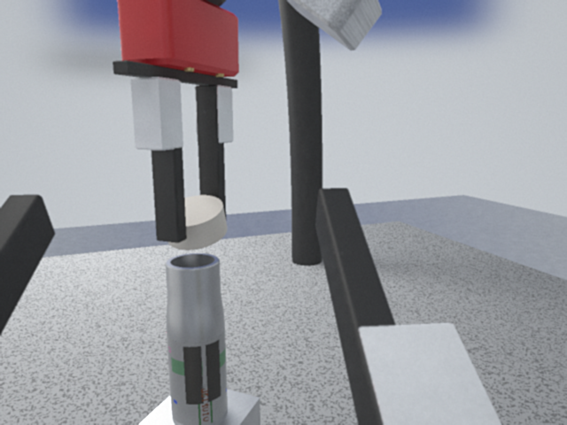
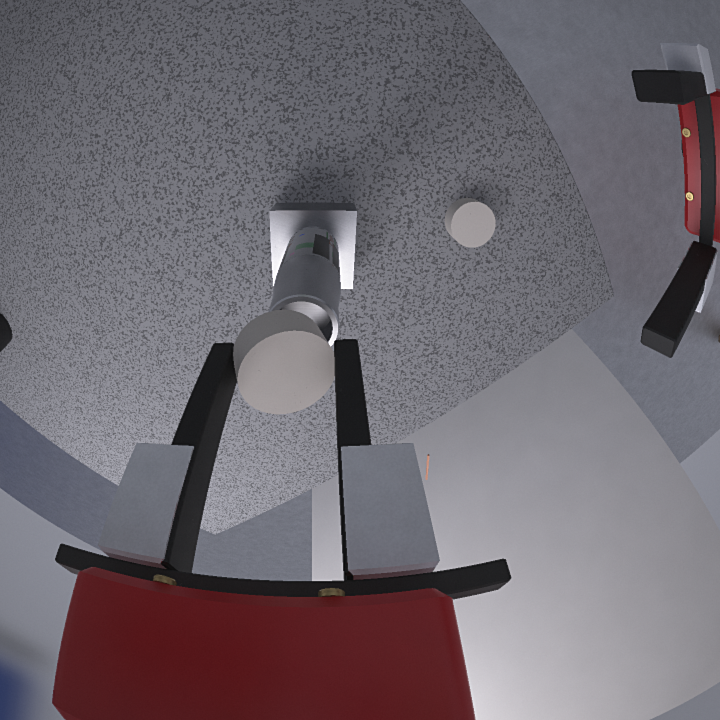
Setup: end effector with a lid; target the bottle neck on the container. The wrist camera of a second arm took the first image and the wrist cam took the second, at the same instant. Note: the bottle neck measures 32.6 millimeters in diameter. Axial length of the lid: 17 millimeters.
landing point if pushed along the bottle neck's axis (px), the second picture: [282, 331]
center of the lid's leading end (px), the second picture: [278, 351]
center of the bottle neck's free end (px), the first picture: [192, 260]
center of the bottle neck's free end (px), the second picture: [302, 328]
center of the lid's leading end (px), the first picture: [197, 233]
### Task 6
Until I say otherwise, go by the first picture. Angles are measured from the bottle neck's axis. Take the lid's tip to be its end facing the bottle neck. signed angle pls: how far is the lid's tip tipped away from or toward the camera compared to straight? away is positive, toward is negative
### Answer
+17°
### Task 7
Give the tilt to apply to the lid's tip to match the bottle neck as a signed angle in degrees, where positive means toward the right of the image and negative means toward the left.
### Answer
-9°
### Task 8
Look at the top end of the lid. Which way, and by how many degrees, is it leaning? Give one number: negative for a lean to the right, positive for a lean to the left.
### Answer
+9°
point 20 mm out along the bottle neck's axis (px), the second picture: [298, 356]
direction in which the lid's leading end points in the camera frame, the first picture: [0.10, 0.86, 0.50]
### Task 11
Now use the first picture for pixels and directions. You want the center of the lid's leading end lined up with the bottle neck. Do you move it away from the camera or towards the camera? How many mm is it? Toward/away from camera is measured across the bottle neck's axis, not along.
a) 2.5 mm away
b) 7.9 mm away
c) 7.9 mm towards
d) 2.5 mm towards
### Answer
c
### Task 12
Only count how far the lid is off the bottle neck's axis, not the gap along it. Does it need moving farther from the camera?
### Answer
No.
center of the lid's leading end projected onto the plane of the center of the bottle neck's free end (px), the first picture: [198, 256]
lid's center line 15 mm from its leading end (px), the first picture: [192, 212]
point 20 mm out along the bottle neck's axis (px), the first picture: [191, 228]
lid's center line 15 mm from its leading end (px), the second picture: [287, 373]
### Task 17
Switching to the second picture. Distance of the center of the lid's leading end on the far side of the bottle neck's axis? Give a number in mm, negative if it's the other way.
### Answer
+3.0
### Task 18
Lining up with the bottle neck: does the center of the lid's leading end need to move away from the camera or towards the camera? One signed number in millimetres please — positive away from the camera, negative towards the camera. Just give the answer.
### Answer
-3.0
